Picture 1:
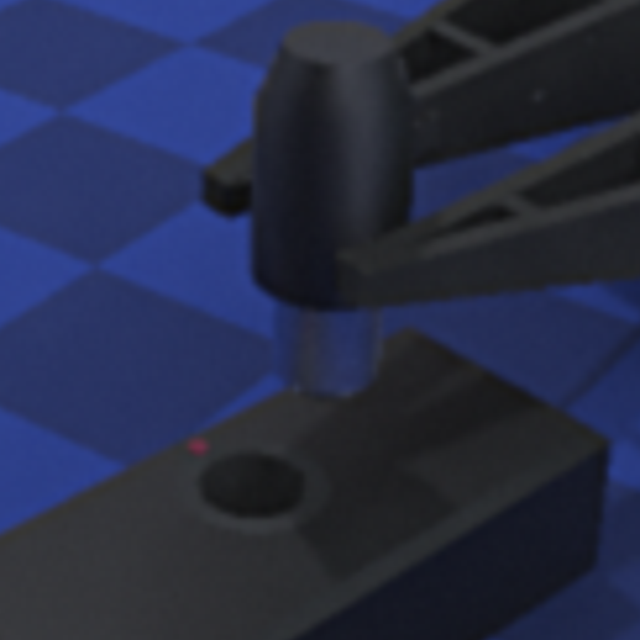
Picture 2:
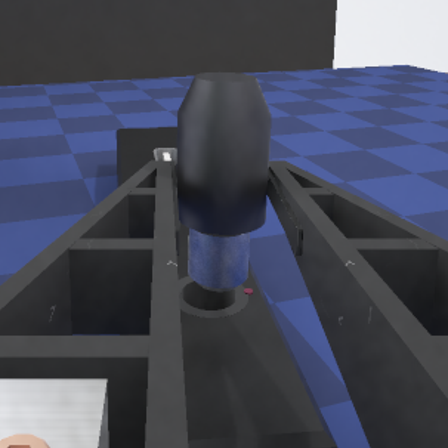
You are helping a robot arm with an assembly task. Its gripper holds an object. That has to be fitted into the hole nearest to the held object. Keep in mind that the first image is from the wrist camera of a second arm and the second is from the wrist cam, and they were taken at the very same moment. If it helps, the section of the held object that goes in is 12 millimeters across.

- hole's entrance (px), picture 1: (252, 485)
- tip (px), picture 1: (324, 379)
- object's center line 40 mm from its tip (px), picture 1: (337, 54)
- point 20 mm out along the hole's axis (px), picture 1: (260, 331)
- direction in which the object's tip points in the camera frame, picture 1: [-0.02, 0.91, 0.40]
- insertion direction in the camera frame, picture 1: [-0.04, 0.91, 0.41]
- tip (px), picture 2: (217, 280)
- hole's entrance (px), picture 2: (209, 294)
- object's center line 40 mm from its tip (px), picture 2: (225, 84)
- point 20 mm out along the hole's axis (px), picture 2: (210, 210)
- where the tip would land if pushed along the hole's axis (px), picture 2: (216, 323)
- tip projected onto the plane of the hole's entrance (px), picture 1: (320, 450)
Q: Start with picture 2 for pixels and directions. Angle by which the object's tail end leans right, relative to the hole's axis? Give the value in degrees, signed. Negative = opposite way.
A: 1.1
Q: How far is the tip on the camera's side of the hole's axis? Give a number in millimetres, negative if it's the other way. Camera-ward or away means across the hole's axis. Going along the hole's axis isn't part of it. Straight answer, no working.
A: 10.4
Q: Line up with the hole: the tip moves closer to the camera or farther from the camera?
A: farther
